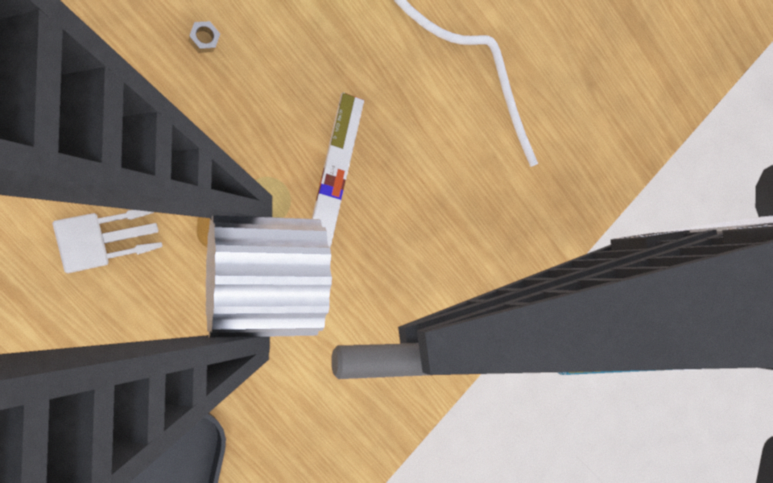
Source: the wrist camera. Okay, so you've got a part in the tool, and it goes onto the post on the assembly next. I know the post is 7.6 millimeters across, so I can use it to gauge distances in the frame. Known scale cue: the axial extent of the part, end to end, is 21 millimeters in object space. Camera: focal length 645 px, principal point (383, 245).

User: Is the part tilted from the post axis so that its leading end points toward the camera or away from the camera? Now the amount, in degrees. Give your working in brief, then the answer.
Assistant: If it were straight, the part would be seen about 76° from end-on
It's seen about 76° from end-on
Its back end leans 76 - 76 = 0°
So: 0°
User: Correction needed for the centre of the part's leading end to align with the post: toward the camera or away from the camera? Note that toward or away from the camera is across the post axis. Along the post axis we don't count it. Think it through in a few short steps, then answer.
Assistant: Leading end at (316, 277), post at (334, 362)
Gap along the axis ≈ 7.7 mm
Pushed straight on, it lands at (353, 277)
Its miss has a component of 19.3 px toward the camera
Scale that way ≈ 1.27 px/mm
Offset = 19.3 / 1.27 = 15.2 mm
So: away
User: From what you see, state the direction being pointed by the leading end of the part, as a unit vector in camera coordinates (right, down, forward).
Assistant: [0.94, 0.03, 0.33]
